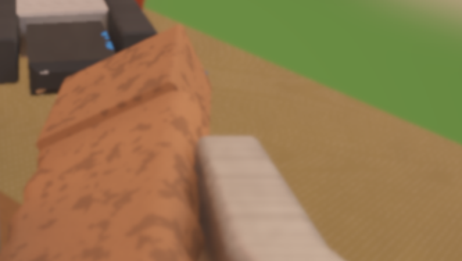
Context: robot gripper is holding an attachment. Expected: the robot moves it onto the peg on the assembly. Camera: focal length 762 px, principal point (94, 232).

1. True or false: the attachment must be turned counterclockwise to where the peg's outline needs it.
False
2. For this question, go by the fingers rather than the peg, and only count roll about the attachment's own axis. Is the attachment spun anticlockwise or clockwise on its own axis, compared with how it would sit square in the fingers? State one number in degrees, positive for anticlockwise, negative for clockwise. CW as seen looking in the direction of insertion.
29
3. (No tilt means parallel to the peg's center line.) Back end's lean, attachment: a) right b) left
b
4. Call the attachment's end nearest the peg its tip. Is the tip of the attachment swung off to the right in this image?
Yes.
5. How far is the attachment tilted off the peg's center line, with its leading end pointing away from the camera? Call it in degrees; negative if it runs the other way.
-2
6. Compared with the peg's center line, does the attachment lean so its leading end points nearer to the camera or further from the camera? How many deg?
Nearer, 2°
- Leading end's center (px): (136, 83)
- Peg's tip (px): (74, 79)
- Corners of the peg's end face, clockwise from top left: (36, 73), (110, 69), (110, 85), (38, 89)
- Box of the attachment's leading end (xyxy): [62, 22, 213, 139]
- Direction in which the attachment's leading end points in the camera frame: [0.14, -0.56, 0.82]
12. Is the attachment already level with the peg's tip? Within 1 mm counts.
No
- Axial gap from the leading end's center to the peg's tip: 8.7 mm
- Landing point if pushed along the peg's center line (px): (130, 70)
